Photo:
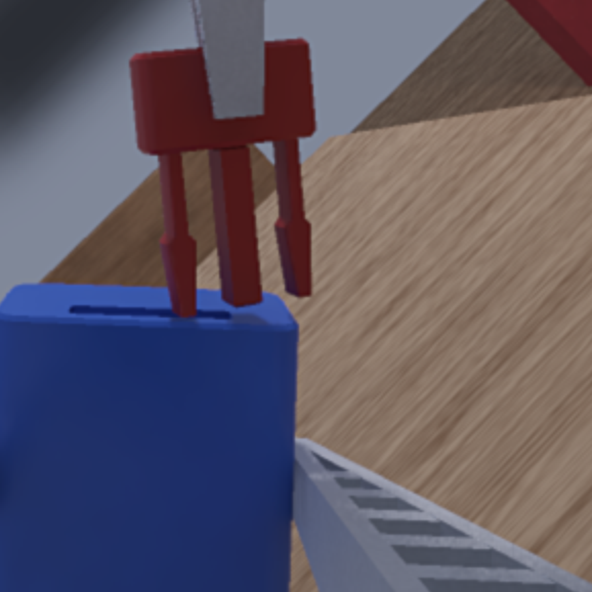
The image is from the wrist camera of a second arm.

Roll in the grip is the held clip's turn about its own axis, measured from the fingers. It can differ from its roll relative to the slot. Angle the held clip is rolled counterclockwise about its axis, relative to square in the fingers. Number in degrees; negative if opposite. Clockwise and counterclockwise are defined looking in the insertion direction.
18

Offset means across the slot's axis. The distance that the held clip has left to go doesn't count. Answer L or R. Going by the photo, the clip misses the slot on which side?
R

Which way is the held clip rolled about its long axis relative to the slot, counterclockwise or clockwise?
counterclockwise

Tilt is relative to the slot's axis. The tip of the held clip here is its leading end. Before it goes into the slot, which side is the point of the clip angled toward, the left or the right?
It's angled toward the right.
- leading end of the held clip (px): (242, 303)
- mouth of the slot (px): (150, 312)
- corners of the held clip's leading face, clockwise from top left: (171, 310), (298, 289), (313, 296), (182, 317)
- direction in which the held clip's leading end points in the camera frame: [0.10, 0.99, 0.06]
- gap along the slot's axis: 2 mm
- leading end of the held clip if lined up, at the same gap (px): (150, 300)
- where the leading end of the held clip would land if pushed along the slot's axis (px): (242, 315)
